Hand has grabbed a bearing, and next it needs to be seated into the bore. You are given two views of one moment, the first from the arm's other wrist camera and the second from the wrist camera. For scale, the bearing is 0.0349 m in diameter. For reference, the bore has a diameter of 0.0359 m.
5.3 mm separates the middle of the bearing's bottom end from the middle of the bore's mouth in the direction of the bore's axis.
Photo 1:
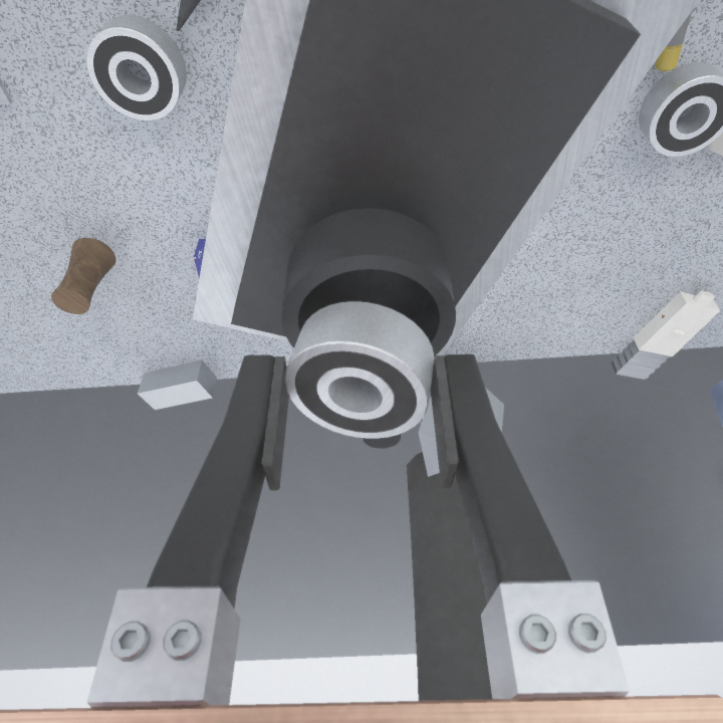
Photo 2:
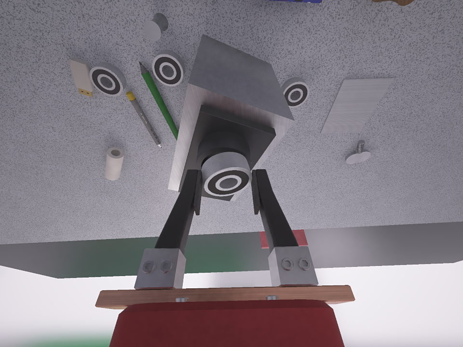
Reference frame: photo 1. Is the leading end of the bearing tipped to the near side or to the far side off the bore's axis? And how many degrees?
far side, 3°
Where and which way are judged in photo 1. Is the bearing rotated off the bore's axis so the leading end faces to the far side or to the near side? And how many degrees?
far side, 3°
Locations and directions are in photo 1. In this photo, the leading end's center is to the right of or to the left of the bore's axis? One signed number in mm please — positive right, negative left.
-0.9
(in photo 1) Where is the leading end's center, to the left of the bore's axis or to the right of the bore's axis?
left
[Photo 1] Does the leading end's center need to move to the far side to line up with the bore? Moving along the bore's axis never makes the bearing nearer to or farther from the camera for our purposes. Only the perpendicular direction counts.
no
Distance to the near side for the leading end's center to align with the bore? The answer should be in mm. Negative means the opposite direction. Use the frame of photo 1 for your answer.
+5.7
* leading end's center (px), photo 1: [365, 354]
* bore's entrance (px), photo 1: [369, 324]
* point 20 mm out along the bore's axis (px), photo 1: [370, 386]
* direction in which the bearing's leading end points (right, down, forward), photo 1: [0.18, -0.72, 0.67]
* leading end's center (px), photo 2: [224, 168]
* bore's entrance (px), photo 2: [223, 168]
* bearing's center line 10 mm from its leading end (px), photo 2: [227, 179]
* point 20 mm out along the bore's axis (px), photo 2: [223, 189]
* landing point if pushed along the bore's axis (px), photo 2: [224, 163]
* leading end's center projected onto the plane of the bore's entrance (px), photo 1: [365, 339]
